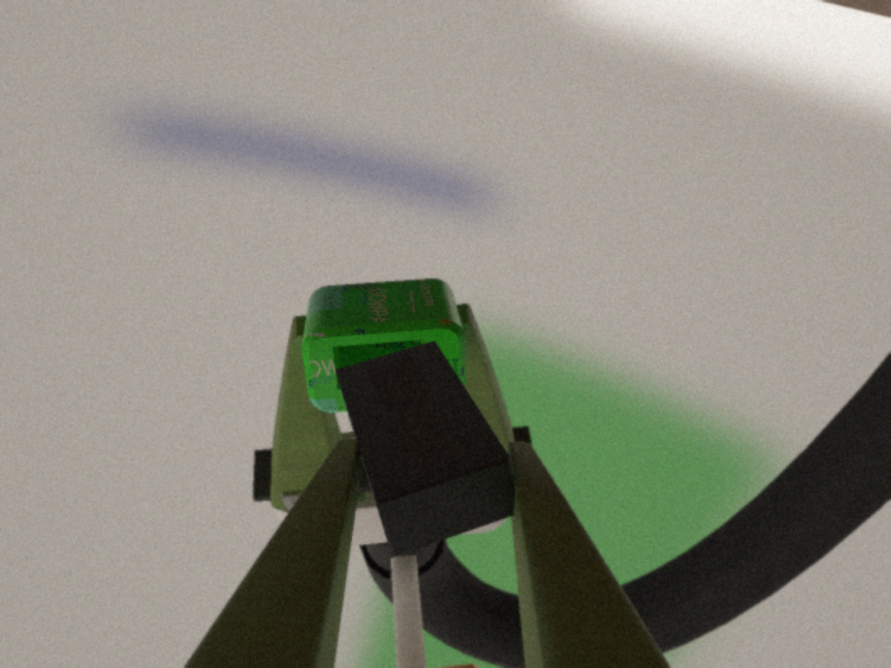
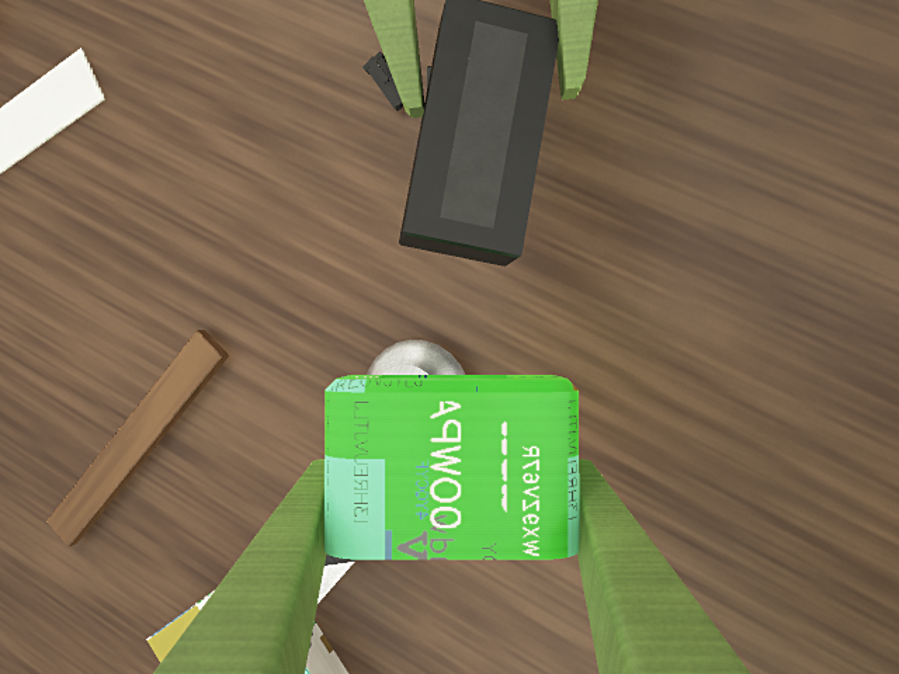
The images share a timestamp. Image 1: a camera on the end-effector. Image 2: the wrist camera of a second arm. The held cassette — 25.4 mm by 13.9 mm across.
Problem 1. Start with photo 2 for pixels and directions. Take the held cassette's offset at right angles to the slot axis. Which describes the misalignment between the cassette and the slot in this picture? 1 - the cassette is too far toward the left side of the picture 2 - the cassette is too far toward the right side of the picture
2
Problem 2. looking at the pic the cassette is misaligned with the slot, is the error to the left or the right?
to the right
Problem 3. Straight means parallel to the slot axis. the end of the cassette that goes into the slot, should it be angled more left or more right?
right
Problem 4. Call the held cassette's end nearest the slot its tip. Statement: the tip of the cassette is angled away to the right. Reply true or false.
false
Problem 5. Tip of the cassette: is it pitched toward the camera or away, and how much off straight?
Toward, 3°
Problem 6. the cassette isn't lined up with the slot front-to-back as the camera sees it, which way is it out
back, away from the camera
